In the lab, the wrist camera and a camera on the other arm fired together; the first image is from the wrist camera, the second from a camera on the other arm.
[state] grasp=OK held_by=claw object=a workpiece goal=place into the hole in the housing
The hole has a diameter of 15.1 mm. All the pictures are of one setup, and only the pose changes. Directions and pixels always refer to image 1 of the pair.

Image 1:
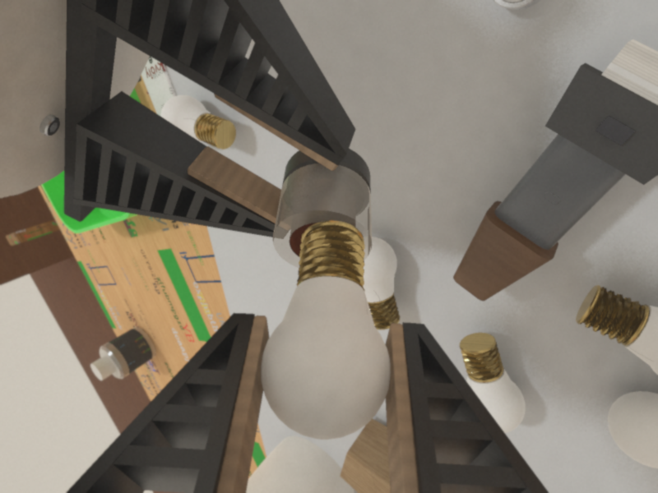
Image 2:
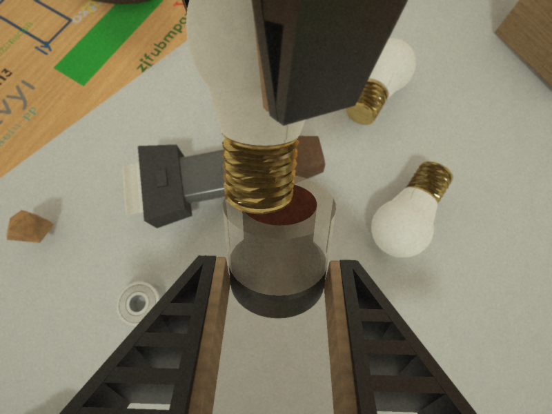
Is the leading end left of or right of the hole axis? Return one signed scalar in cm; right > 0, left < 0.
0.2

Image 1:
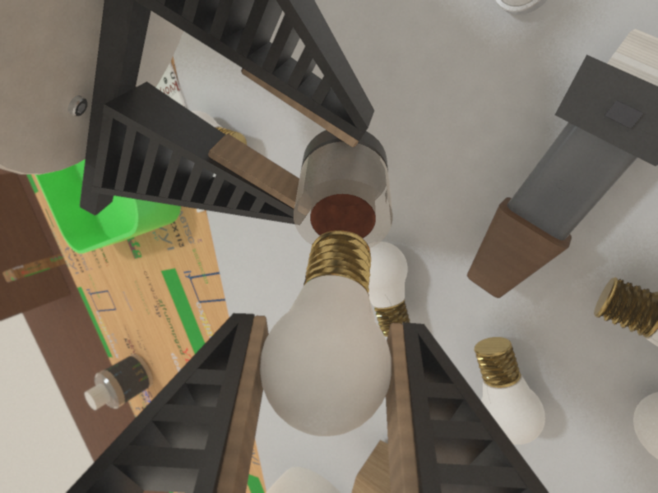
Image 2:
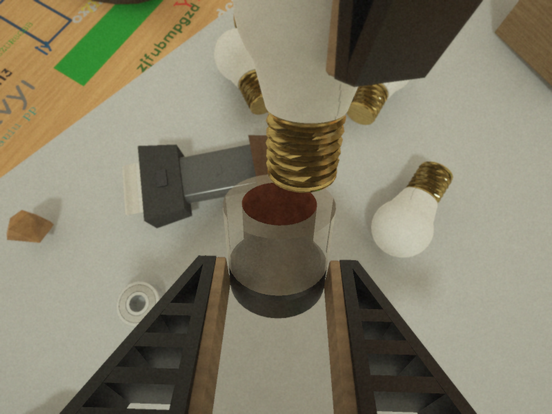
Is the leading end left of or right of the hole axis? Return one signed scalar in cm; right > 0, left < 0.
0.0
